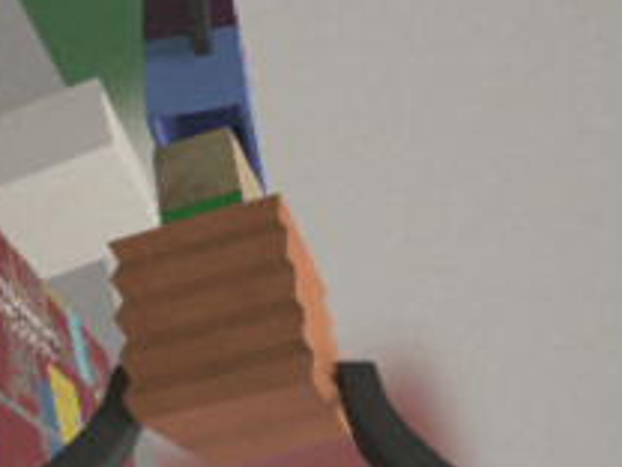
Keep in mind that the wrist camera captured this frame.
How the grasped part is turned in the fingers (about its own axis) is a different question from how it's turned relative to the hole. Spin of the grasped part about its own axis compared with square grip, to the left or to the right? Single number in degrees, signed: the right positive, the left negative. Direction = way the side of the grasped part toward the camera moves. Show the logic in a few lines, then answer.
Across its tip, its midline runs from (177, 182) to (246, 161)
Square in the fingers, that would run from (175, 177) to (248, 167)
So it's rolled about 15° to the left
Answer: -15

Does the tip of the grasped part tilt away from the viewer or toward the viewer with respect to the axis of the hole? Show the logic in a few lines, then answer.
Tip at (211, 172)
50 mm back along its center line: (250, 399)
If it were straight, that would be at (234, 389)
The difference has a component of 14.0 px away from the viewer
At about 2.3 px/mm, that's 14.0 / 2.3 = 6.1 mm
Its tail end leans asin(6.1 / 50) = 7° that way, so its tip points toward the viewer
Answer: Toward

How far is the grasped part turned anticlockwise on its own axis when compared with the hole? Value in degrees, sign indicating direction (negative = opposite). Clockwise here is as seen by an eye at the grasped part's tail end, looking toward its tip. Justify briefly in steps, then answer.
Across its tip, its midline runs from (177, 182) to (246, 161)
Matched to the hole, that would run from (176, 179) to (247, 164)
So it's rolled about 8° anticlockwise
Answer: 8

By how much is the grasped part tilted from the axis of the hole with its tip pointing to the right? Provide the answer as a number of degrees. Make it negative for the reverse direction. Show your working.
Tip at (211, 172)
50 mm back along its center line: (250, 399)
If it were straight, that would be at (234, 389)
The difference has a component of 15.6 px to the right
At about 5.56 px/mm, that's 15.6 / 5.56 = 2.8 mm
Its tail end leans asin(2.8 / 50) = 3° that way, so its tip points to the left
Answer: -3

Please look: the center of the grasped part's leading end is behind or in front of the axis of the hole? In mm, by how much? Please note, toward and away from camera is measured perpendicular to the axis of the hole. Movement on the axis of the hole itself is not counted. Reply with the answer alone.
In front, 8.4 mm

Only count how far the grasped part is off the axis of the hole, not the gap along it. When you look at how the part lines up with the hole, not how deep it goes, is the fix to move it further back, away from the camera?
Yes

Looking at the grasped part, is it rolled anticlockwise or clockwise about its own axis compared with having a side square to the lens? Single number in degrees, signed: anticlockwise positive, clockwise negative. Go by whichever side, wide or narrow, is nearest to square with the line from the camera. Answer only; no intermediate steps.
12

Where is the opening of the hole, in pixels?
(210, 159)

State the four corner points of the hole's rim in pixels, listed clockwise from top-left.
(158, 122), (237, 107), (256, 193), (186, 205)

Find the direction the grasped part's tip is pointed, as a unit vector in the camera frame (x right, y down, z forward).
[-0.16, -0.90, 0.40]

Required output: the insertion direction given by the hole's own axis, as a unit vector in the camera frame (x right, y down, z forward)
[-0.10, -0.85, 0.51]

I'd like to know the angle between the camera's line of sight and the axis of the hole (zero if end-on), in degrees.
49 degrees

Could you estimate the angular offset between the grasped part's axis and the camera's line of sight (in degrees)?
57 degrees

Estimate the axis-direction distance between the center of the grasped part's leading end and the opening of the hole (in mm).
10.8 mm

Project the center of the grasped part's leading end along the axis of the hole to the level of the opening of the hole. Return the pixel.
(208, 134)
